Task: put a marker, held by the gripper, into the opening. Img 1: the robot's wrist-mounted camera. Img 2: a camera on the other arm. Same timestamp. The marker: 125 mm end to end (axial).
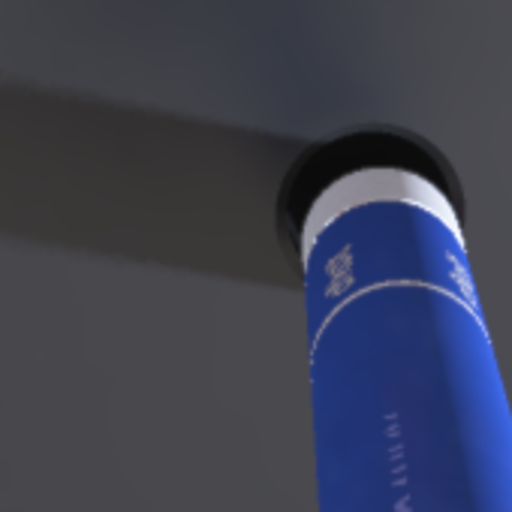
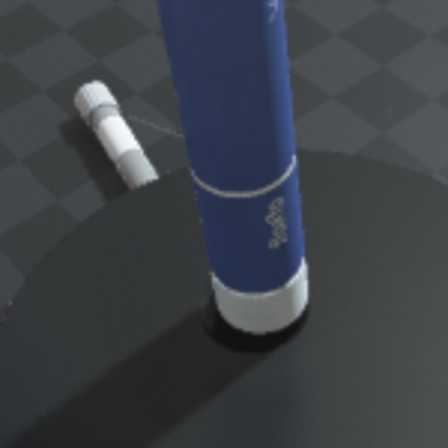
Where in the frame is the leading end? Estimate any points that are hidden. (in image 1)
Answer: (380, 241)
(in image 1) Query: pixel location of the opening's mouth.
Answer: (370, 215)
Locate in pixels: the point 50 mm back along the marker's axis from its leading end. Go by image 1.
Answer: (411, 422)
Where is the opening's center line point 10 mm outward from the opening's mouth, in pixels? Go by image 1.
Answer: (380, 244)
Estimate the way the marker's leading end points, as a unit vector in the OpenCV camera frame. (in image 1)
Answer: [-0.01, -0.18, 0.98]
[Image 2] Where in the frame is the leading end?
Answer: (262, 296)
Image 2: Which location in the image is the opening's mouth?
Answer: (253, 307)
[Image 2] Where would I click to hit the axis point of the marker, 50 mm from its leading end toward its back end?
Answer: (233, 96)
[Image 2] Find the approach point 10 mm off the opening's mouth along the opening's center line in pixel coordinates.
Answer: (251, 272)
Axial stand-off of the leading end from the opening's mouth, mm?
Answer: 3.7 mm
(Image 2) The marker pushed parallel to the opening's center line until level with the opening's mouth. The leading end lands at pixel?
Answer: (263, 309)
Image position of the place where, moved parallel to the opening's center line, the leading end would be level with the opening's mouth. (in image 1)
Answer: (376, 230)
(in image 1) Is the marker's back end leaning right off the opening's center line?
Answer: no
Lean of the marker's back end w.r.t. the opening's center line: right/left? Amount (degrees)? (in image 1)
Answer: left, 3°
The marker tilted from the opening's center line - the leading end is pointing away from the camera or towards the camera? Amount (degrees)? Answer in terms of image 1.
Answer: away, 1°
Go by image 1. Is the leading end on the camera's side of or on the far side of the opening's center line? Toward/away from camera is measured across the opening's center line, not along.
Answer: far side
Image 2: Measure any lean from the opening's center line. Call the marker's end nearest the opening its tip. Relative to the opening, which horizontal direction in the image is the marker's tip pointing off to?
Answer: Right
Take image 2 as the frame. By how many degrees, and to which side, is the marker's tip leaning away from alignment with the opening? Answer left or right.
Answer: 2 degrees, right
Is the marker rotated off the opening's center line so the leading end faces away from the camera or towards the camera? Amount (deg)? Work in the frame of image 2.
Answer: away, 2°
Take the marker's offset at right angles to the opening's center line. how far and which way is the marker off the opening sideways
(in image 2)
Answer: 1.7 mm right
